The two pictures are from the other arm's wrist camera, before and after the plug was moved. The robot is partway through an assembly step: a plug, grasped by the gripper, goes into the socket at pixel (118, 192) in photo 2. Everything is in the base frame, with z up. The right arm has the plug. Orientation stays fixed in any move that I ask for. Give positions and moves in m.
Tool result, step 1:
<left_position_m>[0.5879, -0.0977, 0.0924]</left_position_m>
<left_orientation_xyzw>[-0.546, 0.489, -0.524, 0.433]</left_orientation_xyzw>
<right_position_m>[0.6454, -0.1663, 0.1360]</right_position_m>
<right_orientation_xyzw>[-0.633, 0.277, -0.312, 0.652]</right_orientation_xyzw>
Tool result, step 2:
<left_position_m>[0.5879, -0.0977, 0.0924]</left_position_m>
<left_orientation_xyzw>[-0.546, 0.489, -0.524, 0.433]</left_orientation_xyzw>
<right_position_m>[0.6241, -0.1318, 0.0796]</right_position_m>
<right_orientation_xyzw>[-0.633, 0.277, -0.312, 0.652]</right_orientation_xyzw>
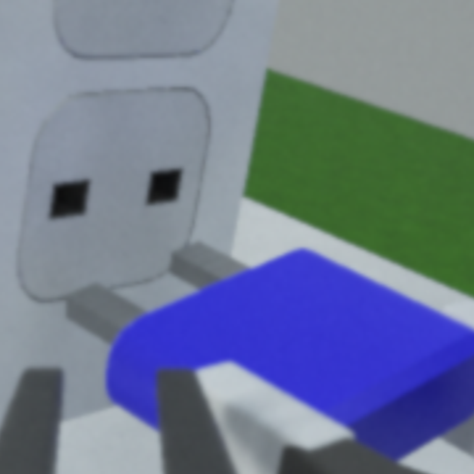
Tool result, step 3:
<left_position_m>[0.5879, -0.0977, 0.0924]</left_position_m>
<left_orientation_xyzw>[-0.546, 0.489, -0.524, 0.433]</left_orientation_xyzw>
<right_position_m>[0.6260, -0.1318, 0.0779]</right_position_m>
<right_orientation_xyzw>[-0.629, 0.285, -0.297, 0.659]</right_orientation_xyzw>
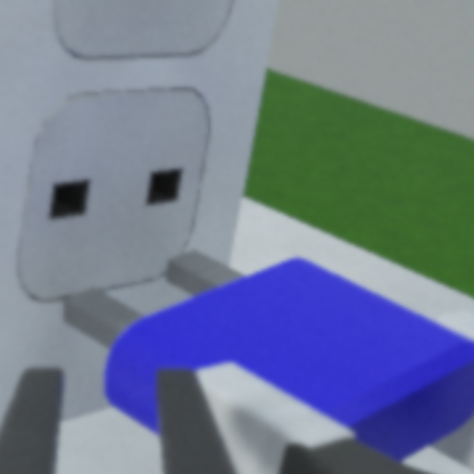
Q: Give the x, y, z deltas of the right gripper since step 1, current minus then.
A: [-0.0194, 0.0345, -0.0581]
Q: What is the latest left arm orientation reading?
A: [-0.546, 0.489, -0.524, 0.433]
